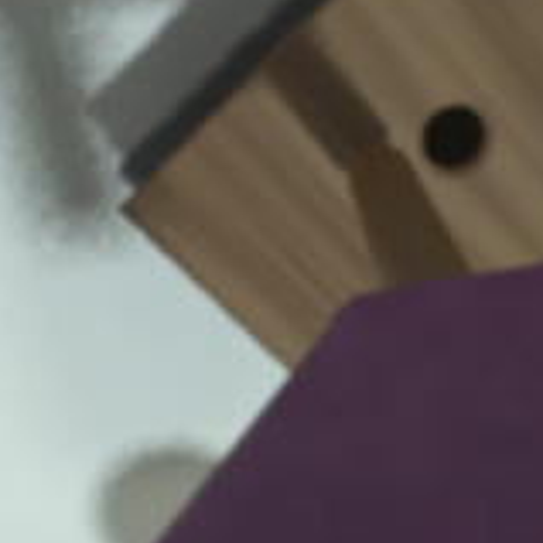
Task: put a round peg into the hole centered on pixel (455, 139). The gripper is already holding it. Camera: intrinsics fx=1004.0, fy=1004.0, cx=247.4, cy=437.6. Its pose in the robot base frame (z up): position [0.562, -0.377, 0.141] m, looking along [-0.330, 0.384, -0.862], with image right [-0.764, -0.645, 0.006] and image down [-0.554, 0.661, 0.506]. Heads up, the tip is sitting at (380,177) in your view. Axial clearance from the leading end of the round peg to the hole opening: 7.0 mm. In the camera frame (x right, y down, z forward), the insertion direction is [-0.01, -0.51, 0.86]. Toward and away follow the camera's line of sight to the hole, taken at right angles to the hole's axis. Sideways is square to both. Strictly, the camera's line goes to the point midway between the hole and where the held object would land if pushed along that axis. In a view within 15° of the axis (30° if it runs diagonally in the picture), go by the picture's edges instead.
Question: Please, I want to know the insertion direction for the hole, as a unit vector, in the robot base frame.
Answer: [0.00, 0.00, -1.00]

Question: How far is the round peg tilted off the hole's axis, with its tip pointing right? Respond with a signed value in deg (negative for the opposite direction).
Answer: 0

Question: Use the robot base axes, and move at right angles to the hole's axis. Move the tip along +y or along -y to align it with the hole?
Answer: -y

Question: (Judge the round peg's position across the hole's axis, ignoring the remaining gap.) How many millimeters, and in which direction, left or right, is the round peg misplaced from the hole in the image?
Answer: 9.0 mm, left

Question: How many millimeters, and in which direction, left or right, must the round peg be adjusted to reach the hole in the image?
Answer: 9.0 mm, right

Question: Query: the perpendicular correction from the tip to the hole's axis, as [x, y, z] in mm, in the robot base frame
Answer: [-5.6, -7.8, 0.0]

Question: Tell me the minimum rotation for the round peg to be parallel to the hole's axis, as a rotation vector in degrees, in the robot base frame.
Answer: [0, 0, 0]
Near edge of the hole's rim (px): (439,111)
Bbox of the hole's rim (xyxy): [422, 106, 488, 172]
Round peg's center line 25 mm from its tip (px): (415,258)
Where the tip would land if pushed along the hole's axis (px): (373,160)
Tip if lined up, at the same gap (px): (466,155)
